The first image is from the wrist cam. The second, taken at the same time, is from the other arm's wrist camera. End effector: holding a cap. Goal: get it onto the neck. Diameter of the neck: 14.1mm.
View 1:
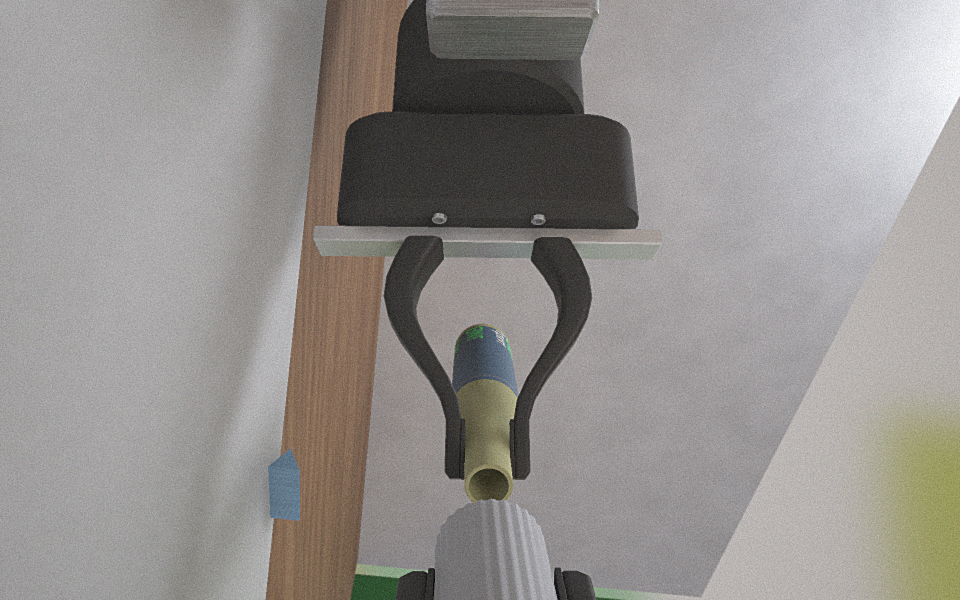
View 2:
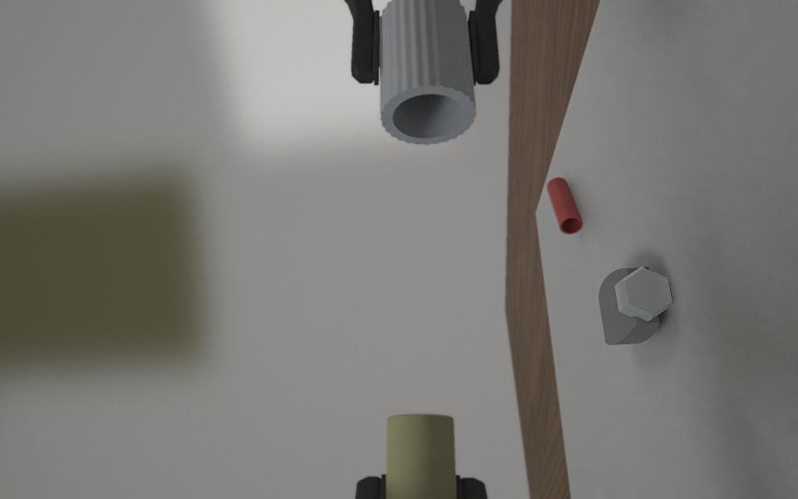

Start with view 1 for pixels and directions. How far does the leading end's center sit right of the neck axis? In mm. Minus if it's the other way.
-0.4
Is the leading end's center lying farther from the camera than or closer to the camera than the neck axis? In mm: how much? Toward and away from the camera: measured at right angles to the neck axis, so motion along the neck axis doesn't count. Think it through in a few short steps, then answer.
View 1: leading end at (490, 547), neck at (488, 486)
View 2: leading end at (428, 117), neck at (420, 417)
Let g be the gap along the axis, d the offset away from view 1's camera, and s the offset to the right in view 1
s ≈ -0.4 mm
In view 1 it looks 11.1 mm out along the axis: 0.52 g + 0.86 d = 11.1
In view 2 it looks 62.1 mm out along the axis: 0.99 g - 0.11 d + 0.01 s = 62.1
Solving: g = 60.1 mm, d = -23.4 mm
Answer: closer, 23.4 mm
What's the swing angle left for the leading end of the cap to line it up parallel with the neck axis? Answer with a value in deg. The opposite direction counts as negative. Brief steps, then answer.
Leading end at (490, 547)
10 mm back along its center line: (493, 582)
If it were straight, that would be at (491, 582)
The difference has a component of 1.6 px right
At about 5.69 px/mm, that's 1.6 / 5.69 = 0.3 mm
Its back end leans asin(0.3 / 10) = 2° that way, so its leading end points left
Answer: -2
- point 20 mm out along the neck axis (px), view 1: (490, 527)
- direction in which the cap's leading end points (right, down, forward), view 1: [-0.04, -0.26, 0.97]
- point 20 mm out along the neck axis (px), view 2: (419, 325)
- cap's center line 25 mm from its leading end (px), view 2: (423, 30)
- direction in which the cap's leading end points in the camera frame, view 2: [0.02, 0.92, -0.40]
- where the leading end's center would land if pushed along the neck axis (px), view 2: (434, 402)
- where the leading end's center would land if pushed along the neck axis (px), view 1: (484, 412)
